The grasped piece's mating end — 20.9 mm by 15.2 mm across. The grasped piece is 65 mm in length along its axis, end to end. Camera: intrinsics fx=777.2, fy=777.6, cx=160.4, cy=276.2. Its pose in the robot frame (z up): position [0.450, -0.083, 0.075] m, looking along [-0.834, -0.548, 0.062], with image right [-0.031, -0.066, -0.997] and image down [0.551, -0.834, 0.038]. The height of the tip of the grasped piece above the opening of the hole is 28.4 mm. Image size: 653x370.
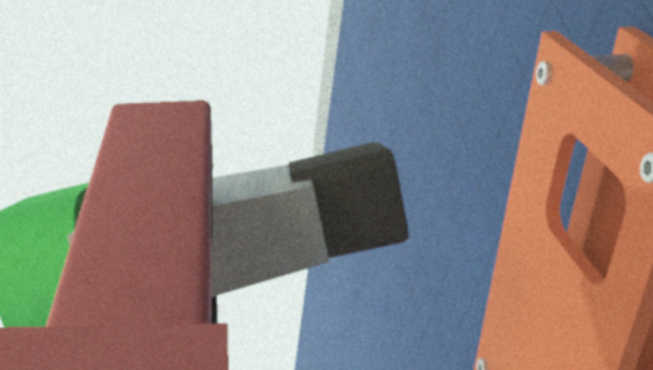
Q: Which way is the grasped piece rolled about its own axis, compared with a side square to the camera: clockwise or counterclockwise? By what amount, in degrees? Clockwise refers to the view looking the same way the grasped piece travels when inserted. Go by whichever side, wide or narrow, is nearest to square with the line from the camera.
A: clockwise, 10°
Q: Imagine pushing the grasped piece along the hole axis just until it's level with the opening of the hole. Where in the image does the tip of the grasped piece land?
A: (567, 180)
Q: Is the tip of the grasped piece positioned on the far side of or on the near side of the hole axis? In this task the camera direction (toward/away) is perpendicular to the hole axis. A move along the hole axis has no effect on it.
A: far side
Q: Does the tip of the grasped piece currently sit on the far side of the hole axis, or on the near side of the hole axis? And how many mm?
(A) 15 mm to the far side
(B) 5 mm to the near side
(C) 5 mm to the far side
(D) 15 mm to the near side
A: C
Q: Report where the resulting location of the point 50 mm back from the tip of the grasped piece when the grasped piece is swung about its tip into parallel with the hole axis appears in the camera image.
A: (97, 201)
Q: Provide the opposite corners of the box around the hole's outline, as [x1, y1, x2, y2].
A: [542, 125, 631, 295]
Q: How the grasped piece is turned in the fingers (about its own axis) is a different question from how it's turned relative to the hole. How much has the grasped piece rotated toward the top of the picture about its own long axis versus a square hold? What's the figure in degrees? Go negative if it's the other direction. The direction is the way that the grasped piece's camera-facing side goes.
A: +20
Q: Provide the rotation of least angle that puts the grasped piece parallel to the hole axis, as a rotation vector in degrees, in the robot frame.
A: [-13, 1, 0]
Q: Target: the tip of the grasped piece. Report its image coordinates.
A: (393, 188)
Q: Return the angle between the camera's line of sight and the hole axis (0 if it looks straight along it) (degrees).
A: 65°
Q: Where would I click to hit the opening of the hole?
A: (581, 207)
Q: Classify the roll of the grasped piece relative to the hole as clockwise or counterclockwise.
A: counterclockwise
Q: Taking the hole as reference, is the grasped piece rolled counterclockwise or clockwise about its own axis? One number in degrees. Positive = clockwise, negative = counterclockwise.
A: -20
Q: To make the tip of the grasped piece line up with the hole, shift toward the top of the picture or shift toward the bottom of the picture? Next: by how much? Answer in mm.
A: down, 4 mm
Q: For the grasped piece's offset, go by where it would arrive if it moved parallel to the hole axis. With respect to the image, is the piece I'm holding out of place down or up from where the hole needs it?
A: up
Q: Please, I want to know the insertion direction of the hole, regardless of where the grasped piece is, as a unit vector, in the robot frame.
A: [0.00, 0.00, -1.00]
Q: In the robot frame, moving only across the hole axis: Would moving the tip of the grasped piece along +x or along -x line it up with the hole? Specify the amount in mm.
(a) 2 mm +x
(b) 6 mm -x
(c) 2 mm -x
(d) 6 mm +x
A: d
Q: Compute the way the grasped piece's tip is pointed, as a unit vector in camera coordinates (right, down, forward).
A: [0.96, -0.21, -0.19]
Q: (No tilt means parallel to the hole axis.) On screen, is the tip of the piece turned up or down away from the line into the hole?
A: up
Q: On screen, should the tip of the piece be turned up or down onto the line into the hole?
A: down
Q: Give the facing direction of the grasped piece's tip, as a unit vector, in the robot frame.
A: [0.02, 0.22, -0.98]
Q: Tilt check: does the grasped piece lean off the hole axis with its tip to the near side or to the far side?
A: near side
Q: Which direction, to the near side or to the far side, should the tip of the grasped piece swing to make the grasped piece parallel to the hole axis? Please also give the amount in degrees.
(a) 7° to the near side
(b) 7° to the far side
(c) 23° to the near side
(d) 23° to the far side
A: b
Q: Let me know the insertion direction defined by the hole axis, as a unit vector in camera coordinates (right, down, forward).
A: [1.00, -0.04, -0.06]
